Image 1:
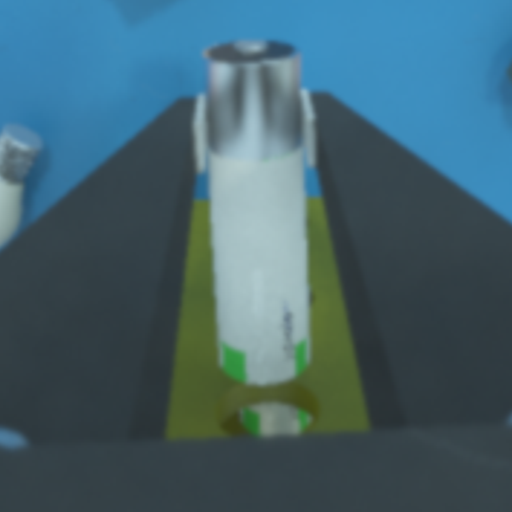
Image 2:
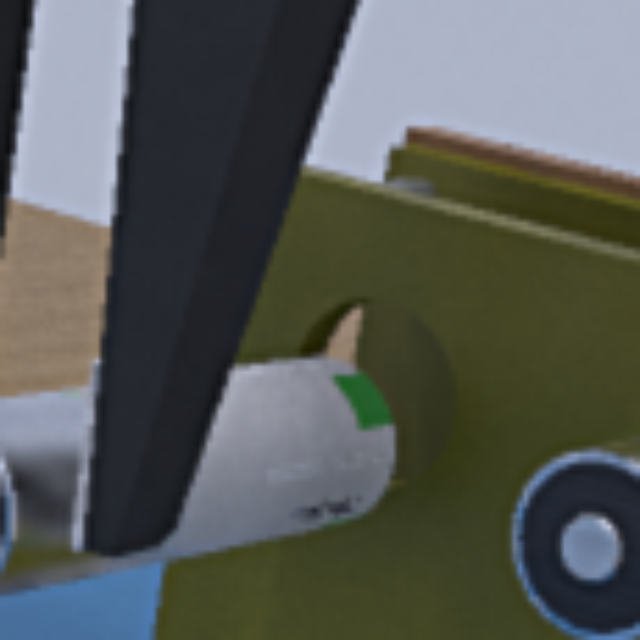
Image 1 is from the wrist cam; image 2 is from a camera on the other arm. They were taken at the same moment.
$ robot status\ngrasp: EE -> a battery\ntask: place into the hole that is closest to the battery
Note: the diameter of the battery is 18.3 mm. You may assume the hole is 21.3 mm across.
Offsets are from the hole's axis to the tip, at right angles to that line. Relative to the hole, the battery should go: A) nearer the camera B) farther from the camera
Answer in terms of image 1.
A

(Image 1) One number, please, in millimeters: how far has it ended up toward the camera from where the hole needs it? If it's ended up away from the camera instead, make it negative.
-4 mm

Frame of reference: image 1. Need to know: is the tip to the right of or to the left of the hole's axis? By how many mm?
0 mm
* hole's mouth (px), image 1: (267, 409)
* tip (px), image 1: (264, 358)
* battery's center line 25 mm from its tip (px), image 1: (259, 246)
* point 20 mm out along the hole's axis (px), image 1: (263, 320)
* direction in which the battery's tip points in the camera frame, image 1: [0.04, 0.97, 0.25]
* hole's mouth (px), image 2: (372, 393)
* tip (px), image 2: (325, 440)
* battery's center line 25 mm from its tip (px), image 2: (190, 463)
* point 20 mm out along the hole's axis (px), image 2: (270, 411)
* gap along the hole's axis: 9 mm
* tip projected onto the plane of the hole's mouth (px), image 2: (368, 431)
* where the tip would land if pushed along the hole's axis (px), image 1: (266, 396)

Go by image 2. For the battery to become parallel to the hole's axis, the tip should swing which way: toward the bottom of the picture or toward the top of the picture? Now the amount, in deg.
1° up
